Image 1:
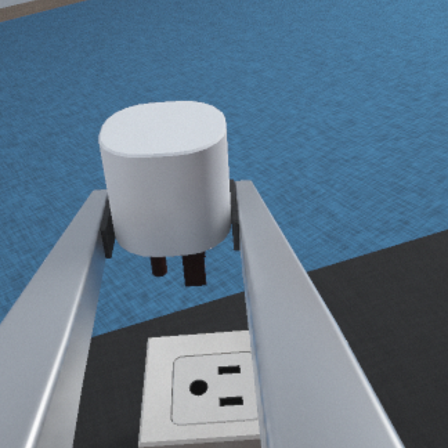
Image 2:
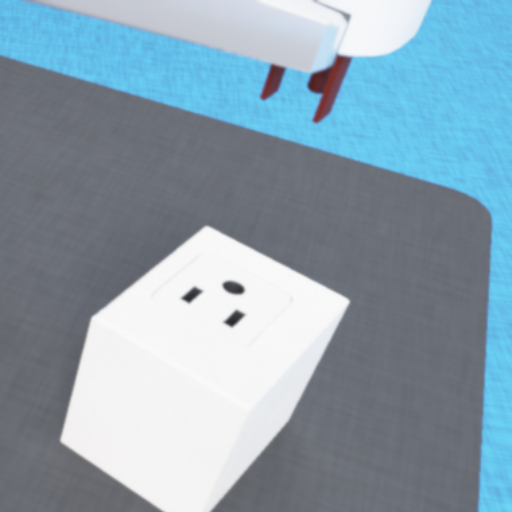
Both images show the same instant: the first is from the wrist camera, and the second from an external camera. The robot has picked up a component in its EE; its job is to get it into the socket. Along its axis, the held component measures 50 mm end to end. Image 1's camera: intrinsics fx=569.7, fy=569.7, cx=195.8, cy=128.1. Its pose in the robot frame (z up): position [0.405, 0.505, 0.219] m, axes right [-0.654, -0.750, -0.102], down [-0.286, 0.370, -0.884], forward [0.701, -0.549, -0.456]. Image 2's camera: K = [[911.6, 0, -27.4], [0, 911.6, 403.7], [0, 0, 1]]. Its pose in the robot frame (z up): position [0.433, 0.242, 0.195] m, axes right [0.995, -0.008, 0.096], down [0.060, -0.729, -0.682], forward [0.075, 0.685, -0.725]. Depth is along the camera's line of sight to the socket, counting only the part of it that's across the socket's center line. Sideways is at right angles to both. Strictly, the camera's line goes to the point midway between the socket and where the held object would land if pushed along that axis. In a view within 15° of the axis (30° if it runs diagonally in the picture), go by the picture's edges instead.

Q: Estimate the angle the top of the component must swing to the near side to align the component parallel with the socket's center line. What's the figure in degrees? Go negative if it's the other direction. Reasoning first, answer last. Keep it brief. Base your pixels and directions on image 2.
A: Tip at [304, 99]
20 mm back along its center line: [337, 10]
If it were straight, that would be at [339, 9]
The difference has a component of 1.0 px to the near side
At about 1.85 px/mm, that's 1.0 / 1.85 = 0.5 mm
Its top leans asin(0.5 / 20) = 1° that way, so its tip points to the far side
Answer: -1
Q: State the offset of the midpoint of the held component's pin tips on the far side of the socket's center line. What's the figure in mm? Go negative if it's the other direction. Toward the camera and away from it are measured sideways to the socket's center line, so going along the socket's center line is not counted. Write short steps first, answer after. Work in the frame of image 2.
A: Image 2: tip at [304, 99], socket at [222, 297]
Image 1: tip at [179, 271], socket at [215, 386]
Let g be the gap along the axis, d the offset away from image 2's camera, and s the offset to the right in image 2
s ≈ 1.1 mm
In image 2 it looks 46.7 mm out along the axis: 0.81 g + 0.59 d = 46.7
In image 1 it looks -6.5 mm across the axis (right is positive): -0.98 d - 0.21 s = -6.5
Solving: g = 53.0 mm, d = 6.4 mm
Answer: +6.4
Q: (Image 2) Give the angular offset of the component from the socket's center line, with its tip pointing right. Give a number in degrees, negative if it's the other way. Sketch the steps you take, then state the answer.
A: Tip at [304, 99]
20 mm back along its center line: [337, 10]
If it were straight, that would be at [339, 9]
The difference has a component of 1.1 px left
At about 4.99 px/mm, that's 1.1 / 4.99 = 0.2 mm
Its top leans asin(0.2 / 20) = 1° that way, so its tip points right
Answer: +1
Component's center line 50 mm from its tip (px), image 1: [162, 126]
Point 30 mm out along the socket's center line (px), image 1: [207, 323]
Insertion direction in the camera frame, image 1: [0.10, 0.88, 0.46]
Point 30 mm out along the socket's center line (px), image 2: [260, 200]
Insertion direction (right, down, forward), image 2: [-0.10, 0.68, 0.72]
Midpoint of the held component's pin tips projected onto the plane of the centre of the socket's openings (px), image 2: [232, 285]
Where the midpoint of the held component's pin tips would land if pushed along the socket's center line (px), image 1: [196, 389]
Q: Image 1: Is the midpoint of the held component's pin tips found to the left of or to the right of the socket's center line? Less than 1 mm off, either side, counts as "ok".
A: Left
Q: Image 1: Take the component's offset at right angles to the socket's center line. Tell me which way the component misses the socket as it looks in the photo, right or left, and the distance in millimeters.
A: Left, 6.5 millimeters
